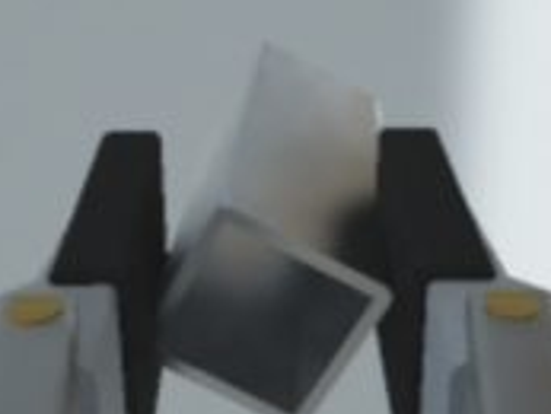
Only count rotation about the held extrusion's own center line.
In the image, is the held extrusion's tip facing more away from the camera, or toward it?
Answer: Away

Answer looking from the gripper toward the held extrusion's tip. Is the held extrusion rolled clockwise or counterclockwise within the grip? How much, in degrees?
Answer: Clockwise, 29°

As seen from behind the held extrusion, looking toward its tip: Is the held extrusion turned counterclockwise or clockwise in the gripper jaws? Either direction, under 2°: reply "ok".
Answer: Clockwise

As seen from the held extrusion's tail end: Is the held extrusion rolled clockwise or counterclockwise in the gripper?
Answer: Clockwise

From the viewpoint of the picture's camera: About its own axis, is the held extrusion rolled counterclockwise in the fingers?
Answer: No
